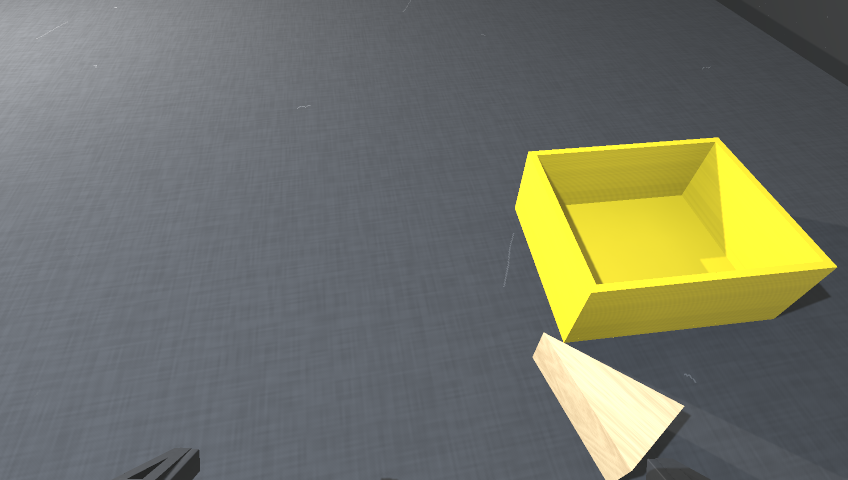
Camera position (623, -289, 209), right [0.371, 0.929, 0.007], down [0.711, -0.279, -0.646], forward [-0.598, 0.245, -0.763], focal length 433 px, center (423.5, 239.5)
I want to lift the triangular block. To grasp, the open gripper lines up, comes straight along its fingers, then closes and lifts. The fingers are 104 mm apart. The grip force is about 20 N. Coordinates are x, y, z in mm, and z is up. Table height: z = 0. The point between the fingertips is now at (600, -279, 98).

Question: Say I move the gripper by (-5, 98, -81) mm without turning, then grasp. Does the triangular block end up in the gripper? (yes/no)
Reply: yes

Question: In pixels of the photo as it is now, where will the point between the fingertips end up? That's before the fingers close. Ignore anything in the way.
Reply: (624, 408)

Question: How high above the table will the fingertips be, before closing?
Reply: 17 mm

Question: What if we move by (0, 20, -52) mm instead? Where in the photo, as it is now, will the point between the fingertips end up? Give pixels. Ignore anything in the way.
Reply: (477, 478)

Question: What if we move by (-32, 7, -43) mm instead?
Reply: (407, 395)
